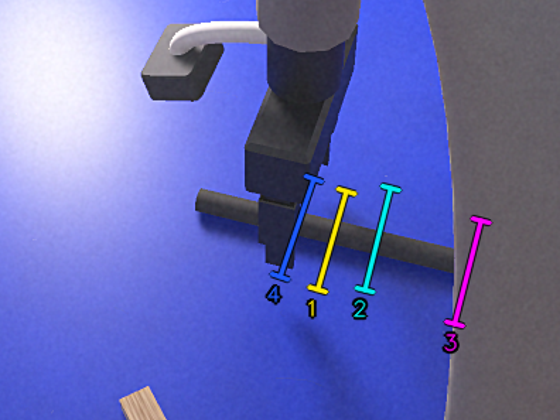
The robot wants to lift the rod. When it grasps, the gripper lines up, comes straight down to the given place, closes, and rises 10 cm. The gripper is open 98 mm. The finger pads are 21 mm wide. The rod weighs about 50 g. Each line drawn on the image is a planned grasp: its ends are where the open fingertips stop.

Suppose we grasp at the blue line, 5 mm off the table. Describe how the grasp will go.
It's held firmly, and lifts cleanly.
